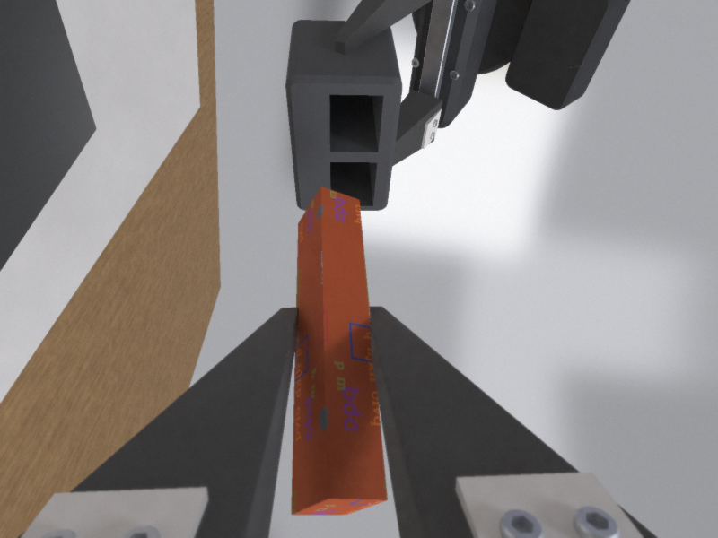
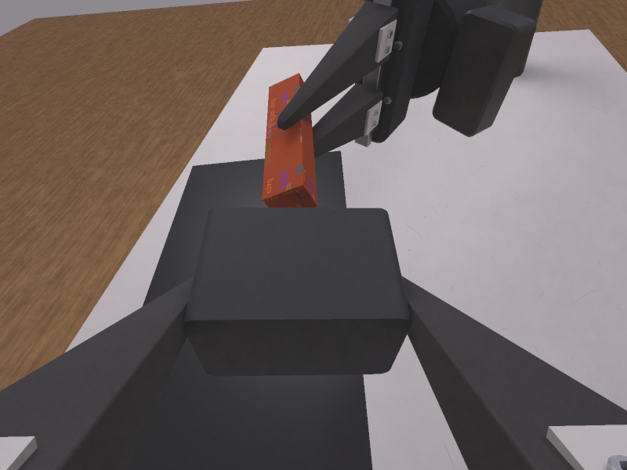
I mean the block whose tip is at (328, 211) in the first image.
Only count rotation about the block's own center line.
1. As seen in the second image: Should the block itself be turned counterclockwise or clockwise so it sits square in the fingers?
Clockwise
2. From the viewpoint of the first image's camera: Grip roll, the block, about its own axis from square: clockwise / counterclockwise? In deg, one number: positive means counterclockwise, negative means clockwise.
-26
